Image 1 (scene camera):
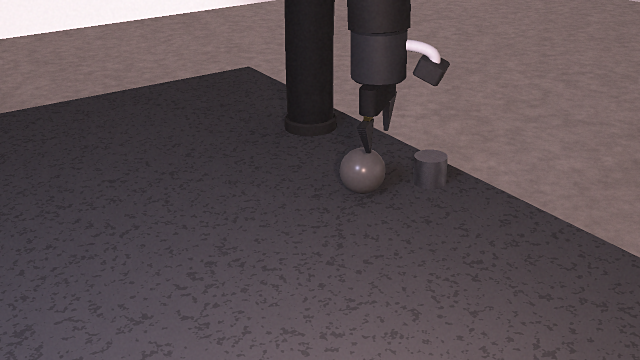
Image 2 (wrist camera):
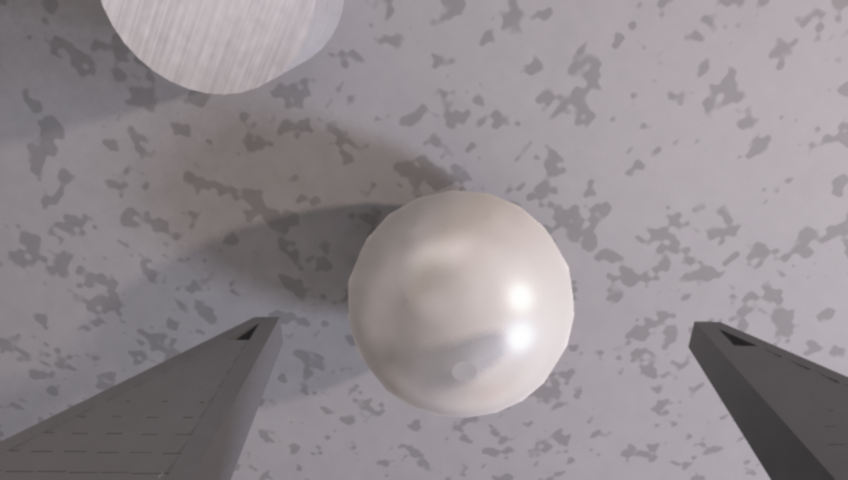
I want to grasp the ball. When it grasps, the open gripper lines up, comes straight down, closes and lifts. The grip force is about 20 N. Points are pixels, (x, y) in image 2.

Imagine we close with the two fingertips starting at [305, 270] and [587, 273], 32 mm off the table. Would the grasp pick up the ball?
Yes

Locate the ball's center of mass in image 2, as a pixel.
[459, 301]
